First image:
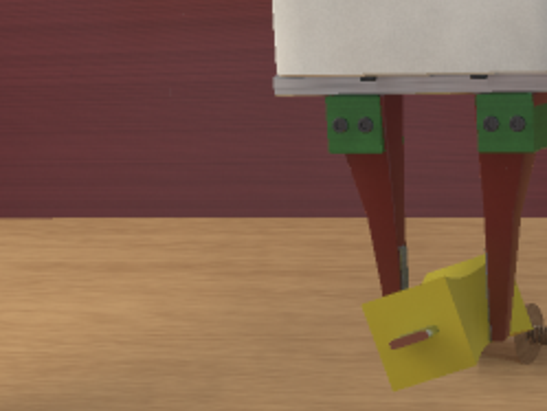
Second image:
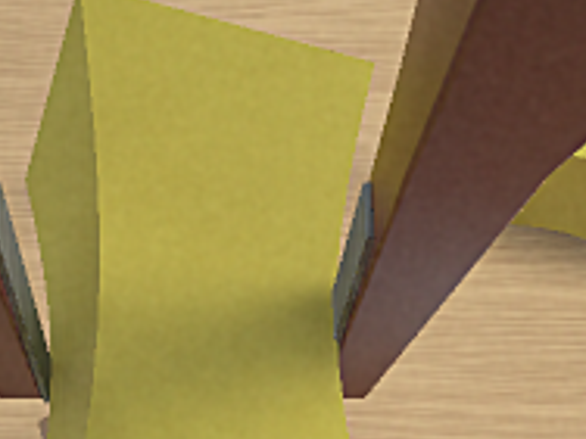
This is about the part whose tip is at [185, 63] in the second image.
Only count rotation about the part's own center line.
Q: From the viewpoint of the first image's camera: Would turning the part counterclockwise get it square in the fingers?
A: No
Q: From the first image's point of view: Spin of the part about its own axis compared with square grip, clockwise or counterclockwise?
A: Counterclockwise
